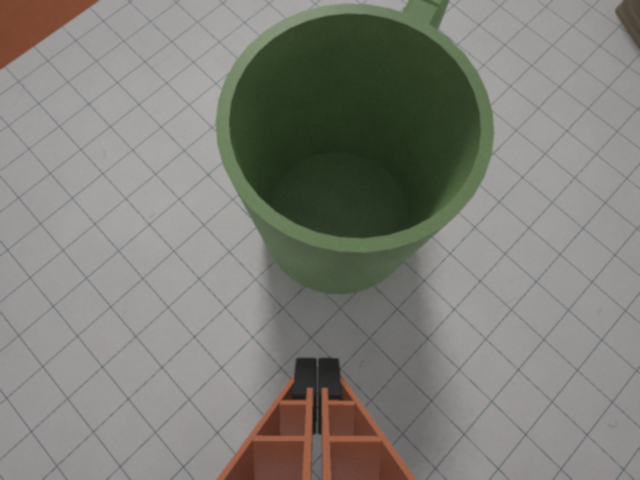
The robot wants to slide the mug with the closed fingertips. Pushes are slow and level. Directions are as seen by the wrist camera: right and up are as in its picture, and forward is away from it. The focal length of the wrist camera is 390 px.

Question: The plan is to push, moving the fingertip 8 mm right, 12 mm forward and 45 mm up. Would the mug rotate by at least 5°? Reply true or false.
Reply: false
